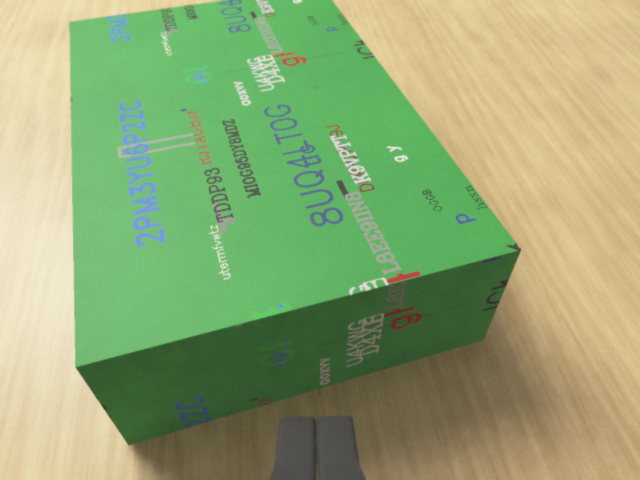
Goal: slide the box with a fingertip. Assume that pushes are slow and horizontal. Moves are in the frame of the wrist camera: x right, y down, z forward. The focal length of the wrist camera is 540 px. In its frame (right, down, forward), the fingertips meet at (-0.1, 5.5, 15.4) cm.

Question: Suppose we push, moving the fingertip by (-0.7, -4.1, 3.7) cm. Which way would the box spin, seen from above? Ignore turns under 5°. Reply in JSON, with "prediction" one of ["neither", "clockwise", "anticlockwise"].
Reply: {"prediction": "neither"}

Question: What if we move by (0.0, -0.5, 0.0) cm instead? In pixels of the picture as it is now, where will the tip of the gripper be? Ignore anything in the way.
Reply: (317, 417)

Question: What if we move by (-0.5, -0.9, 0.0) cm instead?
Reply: (300, 401)

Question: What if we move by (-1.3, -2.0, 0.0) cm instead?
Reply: (269, 365)
